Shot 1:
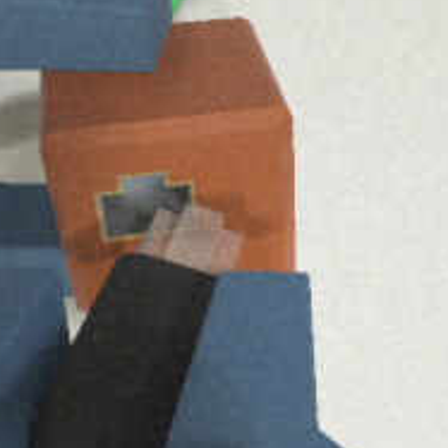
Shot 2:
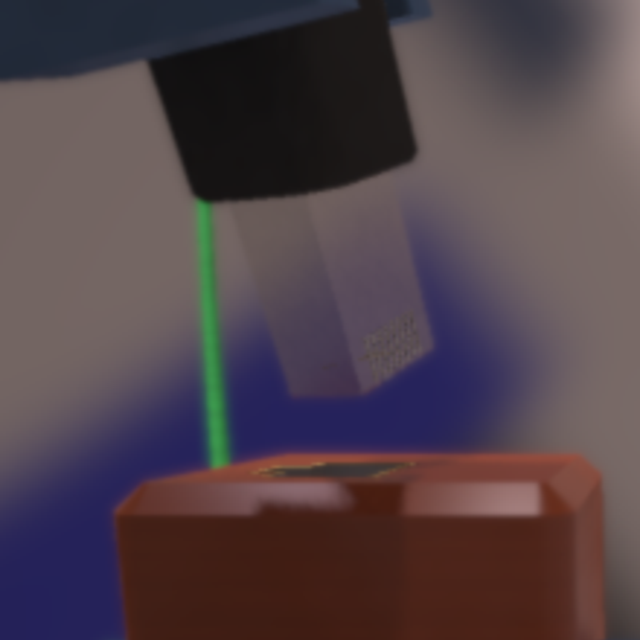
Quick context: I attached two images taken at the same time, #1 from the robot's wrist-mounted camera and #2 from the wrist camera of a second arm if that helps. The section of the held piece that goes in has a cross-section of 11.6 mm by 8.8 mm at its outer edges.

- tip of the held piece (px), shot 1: [196, 241]
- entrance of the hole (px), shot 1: [147, 211]
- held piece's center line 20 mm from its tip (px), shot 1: [160, 331]
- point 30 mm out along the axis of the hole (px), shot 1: [172, 367]
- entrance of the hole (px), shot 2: [344, 469]
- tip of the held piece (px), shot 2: [366, 372]
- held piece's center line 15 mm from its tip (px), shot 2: [312, 180]
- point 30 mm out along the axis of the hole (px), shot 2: [320, 56]
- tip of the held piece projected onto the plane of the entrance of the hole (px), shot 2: [371, 464]
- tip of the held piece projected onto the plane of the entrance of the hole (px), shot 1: [189, 208]
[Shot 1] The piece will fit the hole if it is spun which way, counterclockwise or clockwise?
counterclockwise
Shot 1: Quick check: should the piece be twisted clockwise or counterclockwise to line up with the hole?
counterclockwise
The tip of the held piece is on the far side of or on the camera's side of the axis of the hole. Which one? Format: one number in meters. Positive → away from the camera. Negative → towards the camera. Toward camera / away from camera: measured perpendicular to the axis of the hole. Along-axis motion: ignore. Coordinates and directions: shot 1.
0.0007
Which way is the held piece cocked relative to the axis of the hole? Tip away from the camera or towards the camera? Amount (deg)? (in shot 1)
8.7° away
